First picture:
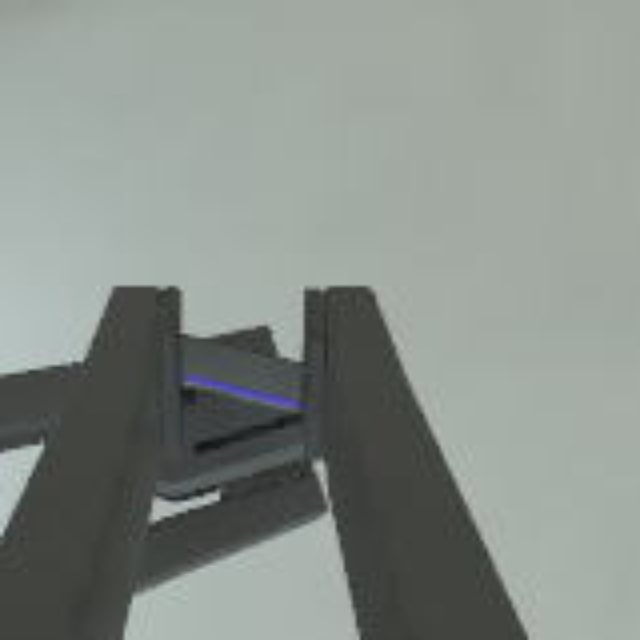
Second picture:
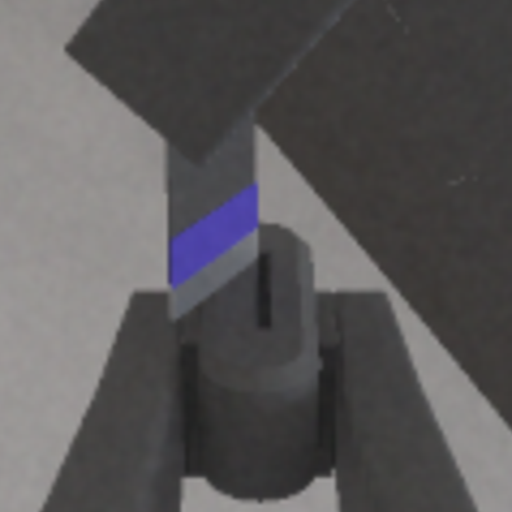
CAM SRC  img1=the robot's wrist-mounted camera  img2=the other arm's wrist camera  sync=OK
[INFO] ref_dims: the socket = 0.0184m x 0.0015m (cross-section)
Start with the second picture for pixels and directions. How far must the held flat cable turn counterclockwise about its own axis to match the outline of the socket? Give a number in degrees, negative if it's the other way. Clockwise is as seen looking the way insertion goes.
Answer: +32

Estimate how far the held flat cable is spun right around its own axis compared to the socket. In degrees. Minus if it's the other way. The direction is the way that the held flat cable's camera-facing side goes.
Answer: -32

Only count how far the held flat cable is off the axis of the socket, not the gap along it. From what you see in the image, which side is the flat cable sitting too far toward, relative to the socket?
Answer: The left

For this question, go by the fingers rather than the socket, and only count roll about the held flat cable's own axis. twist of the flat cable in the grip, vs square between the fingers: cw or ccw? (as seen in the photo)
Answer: cw

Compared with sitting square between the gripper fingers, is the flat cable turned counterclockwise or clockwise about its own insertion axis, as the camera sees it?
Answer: Clockwise

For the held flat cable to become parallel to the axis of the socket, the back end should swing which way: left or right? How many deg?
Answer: 0°
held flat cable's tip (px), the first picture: (240, 396)
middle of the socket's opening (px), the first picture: (253, 430)
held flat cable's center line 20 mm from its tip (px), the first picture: (240, 374)
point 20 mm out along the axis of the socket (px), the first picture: (254, 411)
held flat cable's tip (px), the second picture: (215, 288)
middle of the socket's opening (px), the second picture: (263, 288)
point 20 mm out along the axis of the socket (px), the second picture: (263, 126)
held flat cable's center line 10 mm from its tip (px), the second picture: (214, 209)
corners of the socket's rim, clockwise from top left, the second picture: (257, 251), (269, 251), (270, 328), (256, 328)
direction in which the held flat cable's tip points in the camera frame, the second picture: [0.00, 0.84, 0.54]
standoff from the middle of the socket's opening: 0.1 mm
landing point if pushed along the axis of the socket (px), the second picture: (215, 289)
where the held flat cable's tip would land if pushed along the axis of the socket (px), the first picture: (240, 396)
